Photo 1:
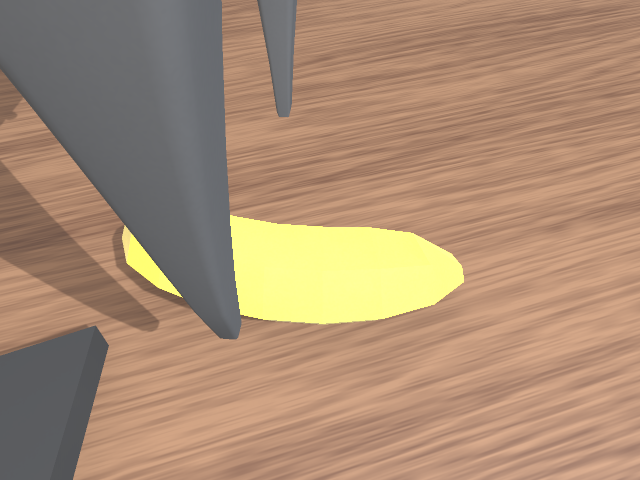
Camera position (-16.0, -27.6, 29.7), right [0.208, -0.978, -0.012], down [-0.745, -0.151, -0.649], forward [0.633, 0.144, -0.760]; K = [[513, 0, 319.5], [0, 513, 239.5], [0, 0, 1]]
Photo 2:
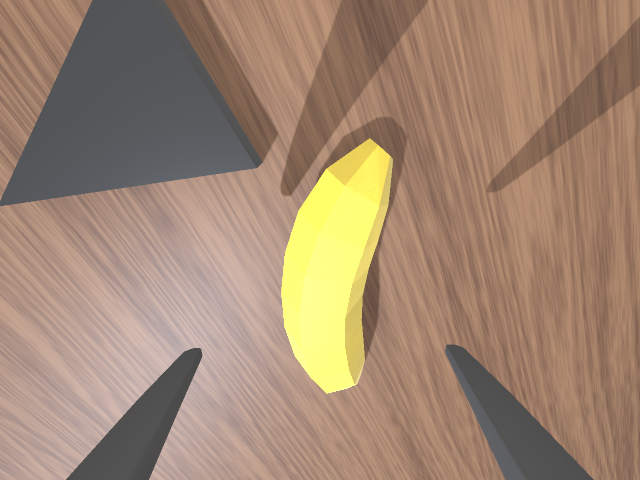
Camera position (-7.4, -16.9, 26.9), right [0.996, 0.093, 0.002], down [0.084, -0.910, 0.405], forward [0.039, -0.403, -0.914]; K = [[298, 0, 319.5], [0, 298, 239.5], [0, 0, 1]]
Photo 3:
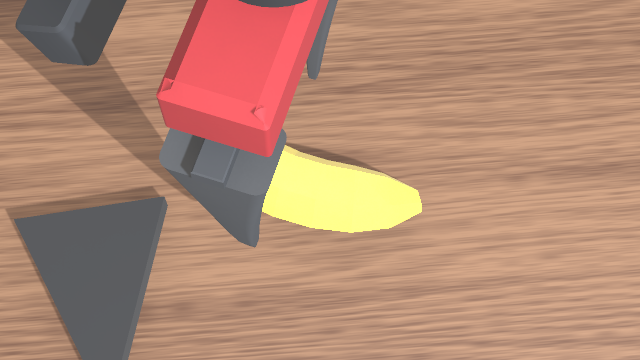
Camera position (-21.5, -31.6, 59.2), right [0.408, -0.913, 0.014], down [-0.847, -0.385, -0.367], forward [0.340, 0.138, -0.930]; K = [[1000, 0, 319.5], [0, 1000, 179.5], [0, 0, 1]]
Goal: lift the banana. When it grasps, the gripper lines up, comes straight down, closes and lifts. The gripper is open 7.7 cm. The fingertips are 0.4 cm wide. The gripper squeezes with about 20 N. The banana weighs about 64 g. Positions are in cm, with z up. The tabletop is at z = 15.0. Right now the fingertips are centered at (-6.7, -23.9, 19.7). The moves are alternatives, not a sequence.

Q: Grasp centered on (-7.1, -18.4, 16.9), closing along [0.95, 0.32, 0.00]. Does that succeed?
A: No.

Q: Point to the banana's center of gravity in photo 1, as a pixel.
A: (278, 266)

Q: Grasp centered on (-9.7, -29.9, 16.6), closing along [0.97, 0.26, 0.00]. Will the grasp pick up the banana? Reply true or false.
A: false
